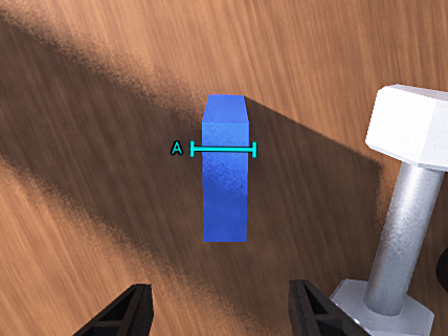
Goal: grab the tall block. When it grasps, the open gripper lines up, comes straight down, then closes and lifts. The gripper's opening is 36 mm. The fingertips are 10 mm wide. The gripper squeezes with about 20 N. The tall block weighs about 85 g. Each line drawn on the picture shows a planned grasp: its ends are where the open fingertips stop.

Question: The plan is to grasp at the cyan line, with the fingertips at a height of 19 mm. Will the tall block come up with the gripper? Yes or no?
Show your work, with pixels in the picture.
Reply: Open fingertips: [192, 148] and [254, 149]
Way in: clear.
The fingers overlap it by 61 mm from their tips.
Width at the pads: 20 mm
Once gripped, the pads press on it head-on.
Weight: about 85 g
Center of mass: [225, 160], 1 mm horizontally from the middle of where it's gripped
The pads can hold that.
Answer: Yes
